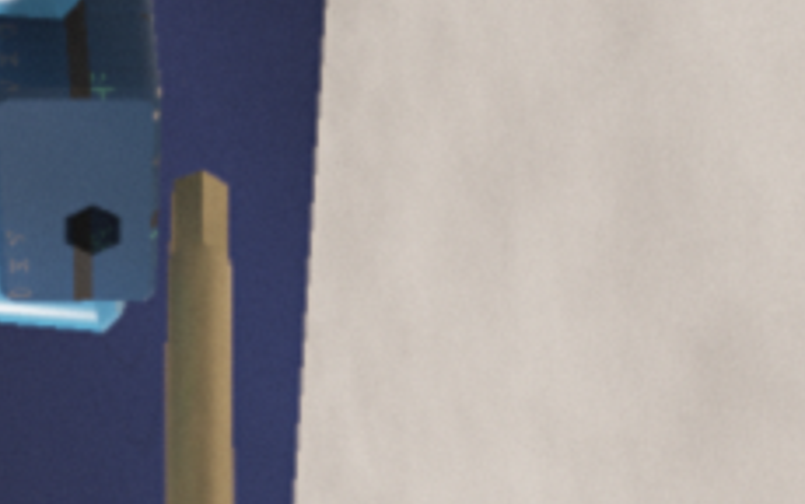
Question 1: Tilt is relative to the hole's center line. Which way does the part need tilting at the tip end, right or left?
Left

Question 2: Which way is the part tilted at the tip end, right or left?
Right

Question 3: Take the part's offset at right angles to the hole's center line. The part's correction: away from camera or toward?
Away from the camera.

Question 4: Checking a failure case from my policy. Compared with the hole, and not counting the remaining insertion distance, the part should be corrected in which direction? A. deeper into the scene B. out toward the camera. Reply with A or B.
A

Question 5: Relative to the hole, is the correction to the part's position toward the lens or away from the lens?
Away from the lens

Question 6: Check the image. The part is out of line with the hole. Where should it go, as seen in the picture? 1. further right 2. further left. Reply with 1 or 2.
2

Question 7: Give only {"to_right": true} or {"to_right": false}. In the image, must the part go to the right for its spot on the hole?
{"to_right": false}
